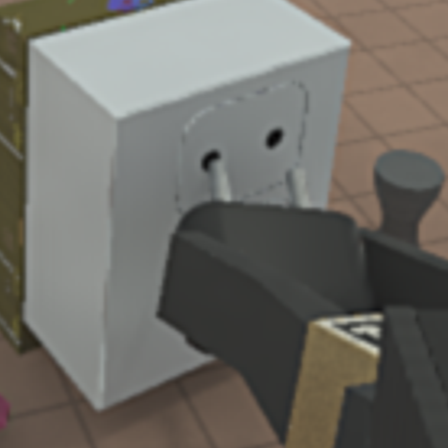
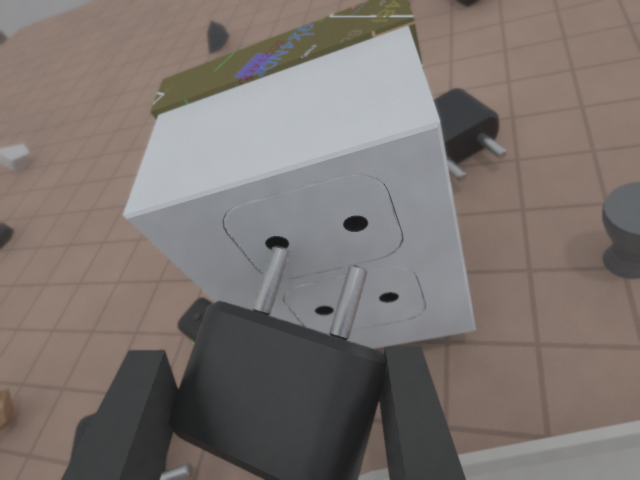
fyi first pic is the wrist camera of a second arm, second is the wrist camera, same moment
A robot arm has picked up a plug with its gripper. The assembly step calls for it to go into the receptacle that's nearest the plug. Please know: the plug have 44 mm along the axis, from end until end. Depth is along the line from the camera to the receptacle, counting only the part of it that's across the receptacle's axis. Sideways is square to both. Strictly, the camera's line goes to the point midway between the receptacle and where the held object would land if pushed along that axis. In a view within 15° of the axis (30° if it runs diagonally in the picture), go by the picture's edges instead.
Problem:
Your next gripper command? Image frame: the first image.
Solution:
Swing the plug's rear end 33° toward the top of the picture and 6° away from the viewer, pivoting on its tip. Twist it 5° anticlockwise, as seen from its rear end. Move the plug 0.16 cm toward the top of the picture and 0.15 cm toward the viewer. Then guide it straight in.
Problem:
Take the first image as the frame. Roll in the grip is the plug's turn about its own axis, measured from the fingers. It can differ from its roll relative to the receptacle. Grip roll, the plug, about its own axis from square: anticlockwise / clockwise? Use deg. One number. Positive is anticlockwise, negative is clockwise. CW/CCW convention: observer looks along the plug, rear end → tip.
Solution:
+19
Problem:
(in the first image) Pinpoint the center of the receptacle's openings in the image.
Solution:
(243, 149)
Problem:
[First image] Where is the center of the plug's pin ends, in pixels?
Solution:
(255, 168)
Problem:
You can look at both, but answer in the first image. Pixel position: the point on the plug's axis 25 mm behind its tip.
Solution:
(271, 262)
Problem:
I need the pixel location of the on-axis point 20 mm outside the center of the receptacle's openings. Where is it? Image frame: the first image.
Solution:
(298, 193)
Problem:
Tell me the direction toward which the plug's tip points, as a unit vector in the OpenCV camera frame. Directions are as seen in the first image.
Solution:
[-0.07, -0.70, 0.71]
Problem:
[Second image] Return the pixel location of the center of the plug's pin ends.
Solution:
(319, 257)
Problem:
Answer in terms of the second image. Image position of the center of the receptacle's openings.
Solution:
(315, 234)
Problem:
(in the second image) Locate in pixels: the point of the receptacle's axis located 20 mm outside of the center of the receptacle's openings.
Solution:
(317, 311)
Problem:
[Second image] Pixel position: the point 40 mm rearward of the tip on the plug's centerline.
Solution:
(262, 440)
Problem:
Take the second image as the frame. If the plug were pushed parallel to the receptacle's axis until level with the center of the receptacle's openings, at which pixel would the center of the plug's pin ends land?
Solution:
(318, 239)
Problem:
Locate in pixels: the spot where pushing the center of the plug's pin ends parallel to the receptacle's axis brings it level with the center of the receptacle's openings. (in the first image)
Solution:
(241, 157)
